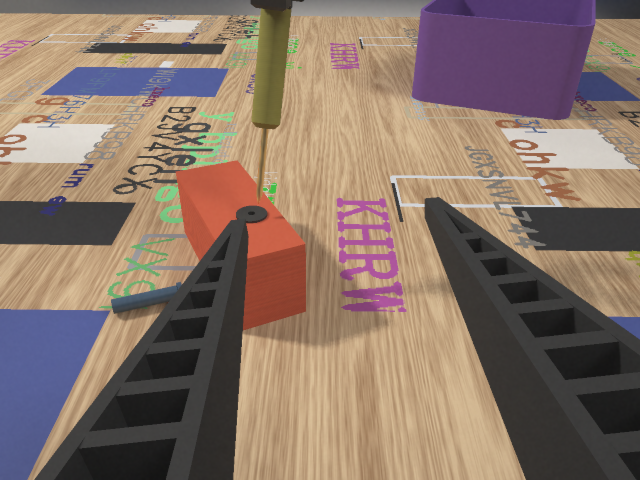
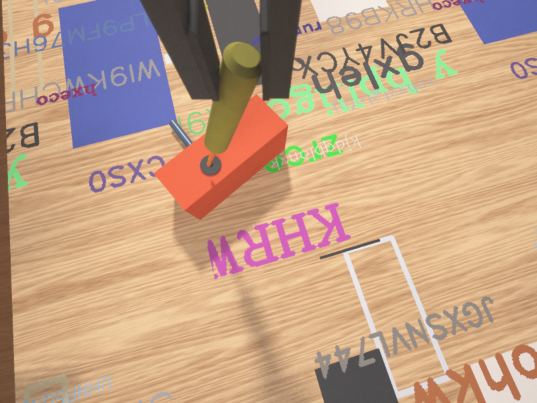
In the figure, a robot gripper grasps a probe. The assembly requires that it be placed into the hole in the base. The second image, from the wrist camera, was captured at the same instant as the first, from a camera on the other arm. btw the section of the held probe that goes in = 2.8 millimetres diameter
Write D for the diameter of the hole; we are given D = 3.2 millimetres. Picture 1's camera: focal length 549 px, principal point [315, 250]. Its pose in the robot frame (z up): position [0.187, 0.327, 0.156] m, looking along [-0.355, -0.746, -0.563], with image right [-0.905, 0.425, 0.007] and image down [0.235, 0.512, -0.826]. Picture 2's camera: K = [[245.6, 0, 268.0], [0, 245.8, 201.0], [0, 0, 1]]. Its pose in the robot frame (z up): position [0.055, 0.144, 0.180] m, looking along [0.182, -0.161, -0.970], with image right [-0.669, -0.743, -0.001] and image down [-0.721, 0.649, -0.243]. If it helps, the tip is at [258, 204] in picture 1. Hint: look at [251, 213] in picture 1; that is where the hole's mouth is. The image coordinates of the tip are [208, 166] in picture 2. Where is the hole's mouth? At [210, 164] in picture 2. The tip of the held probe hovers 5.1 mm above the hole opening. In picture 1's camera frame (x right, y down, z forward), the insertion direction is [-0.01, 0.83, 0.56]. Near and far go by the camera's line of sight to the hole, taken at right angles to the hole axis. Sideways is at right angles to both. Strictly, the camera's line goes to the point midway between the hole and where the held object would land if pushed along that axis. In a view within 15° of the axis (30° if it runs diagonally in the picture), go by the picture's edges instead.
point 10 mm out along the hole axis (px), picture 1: [250, 192]
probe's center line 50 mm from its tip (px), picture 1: [269, 81]
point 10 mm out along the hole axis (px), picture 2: [206, 158]
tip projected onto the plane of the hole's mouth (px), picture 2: [210, 169]
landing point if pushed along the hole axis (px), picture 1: [258, 214]

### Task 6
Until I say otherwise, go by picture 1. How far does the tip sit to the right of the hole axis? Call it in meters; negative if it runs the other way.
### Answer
0.003

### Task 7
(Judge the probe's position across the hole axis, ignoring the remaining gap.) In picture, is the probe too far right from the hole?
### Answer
Yes

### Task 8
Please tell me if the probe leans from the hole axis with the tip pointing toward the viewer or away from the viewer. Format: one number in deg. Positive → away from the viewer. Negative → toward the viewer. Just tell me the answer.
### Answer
-18

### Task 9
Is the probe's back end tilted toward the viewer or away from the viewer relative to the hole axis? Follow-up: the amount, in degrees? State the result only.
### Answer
away, 18°

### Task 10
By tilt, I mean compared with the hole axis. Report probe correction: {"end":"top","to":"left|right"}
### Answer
{"end":"top","to":"left"}

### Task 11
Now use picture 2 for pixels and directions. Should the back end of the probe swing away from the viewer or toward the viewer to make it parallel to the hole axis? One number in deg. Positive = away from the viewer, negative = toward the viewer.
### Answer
12

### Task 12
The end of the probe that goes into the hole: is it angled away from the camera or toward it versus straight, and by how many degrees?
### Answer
Away from the camera, 12°

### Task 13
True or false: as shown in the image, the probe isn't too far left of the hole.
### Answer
False

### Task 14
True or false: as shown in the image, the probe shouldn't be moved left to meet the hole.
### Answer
True
